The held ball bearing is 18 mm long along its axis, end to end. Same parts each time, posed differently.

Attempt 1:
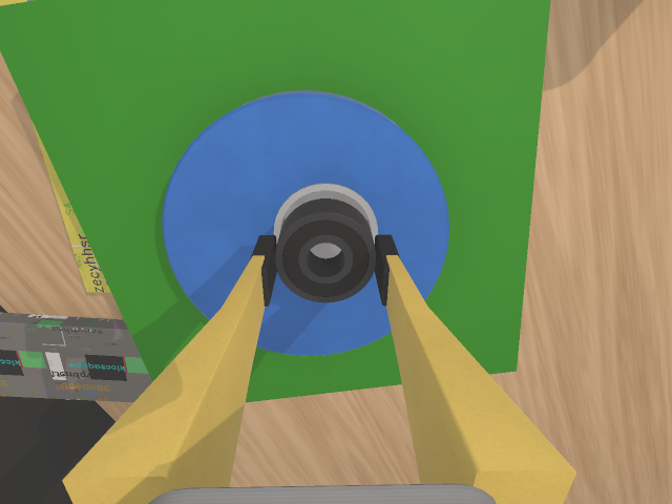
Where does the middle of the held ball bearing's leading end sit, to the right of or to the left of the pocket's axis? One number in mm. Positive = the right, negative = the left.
0
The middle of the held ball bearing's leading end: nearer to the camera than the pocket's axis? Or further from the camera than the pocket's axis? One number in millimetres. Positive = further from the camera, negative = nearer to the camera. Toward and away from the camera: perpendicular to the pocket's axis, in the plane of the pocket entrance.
0
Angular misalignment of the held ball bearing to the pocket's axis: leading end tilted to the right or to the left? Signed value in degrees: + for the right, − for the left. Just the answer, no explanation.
0
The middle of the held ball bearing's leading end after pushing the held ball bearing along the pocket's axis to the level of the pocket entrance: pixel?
(325, 234)

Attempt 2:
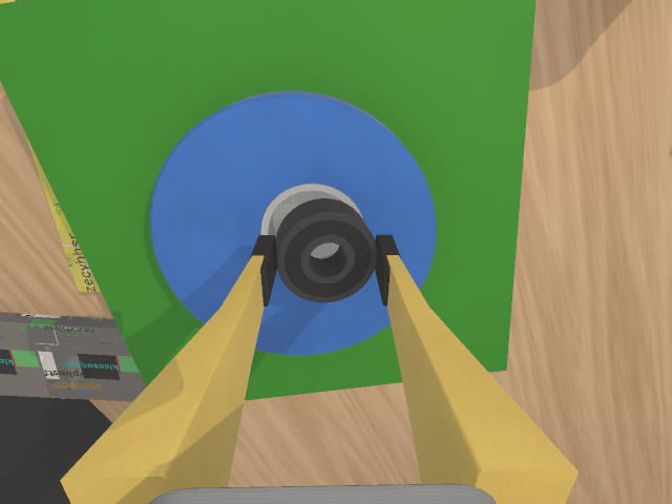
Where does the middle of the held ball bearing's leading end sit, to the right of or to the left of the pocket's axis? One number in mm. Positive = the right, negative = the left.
5
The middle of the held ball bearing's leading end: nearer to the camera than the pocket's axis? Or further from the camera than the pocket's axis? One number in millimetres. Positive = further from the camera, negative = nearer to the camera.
-1
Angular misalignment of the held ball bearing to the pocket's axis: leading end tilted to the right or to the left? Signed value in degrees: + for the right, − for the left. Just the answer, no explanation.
-9
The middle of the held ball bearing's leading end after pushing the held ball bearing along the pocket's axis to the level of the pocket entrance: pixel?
(322, 233)
